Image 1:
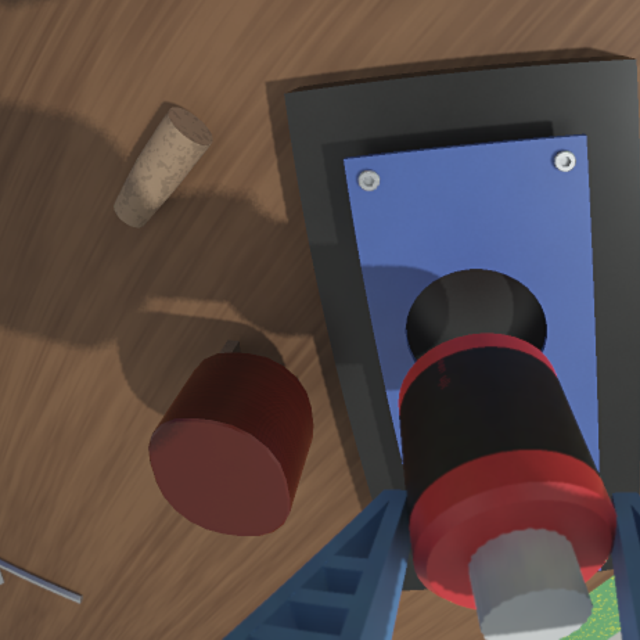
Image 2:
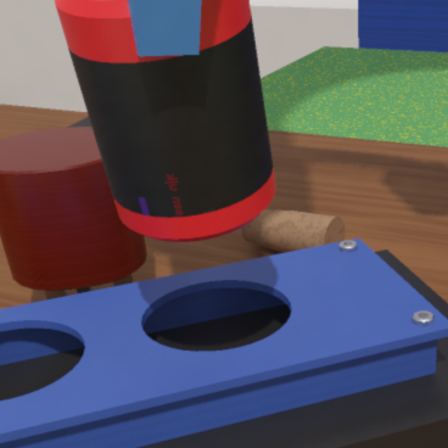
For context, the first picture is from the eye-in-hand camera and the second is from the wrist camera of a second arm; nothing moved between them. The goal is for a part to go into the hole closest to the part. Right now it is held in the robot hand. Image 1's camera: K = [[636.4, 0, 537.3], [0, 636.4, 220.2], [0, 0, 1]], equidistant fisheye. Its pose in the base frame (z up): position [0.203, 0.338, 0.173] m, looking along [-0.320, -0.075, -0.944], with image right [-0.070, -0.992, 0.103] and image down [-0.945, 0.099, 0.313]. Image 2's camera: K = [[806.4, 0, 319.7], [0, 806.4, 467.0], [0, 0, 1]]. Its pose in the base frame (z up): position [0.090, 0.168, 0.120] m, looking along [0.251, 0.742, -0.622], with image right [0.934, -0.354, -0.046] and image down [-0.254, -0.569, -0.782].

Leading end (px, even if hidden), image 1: [478, 395]
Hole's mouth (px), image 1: [476, 334]
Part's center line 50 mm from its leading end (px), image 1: [526, 580]
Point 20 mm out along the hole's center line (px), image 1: [477, 375]
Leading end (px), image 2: [198, 204]
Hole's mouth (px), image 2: [216, 313]
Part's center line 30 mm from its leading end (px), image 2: [167, 63]
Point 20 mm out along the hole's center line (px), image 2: [205, 234]
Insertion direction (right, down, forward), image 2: [0.05, 0.78, 0.62]
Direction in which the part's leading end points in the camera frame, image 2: [0.09, 0.68, 0.73]
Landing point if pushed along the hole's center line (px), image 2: [214, 313]
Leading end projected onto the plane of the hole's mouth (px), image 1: [476, 336]

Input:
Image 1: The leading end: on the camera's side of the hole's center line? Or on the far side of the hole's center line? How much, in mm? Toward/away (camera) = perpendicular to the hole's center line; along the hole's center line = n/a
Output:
Far side, 1 mm

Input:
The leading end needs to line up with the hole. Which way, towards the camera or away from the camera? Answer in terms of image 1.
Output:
Towards

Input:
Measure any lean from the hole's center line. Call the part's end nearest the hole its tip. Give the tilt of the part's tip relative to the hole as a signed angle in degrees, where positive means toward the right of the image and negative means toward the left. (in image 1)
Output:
-7°

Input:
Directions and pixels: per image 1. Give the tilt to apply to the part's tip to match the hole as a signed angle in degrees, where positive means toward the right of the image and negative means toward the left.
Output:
+7°

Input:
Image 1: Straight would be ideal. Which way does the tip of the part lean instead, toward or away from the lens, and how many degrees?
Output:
Toward the lens, 5°

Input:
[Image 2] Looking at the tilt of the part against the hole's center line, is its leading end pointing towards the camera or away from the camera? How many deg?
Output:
Away, 8 degrees

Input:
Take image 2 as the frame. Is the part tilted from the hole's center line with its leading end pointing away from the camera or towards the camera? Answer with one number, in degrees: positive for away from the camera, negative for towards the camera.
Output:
8
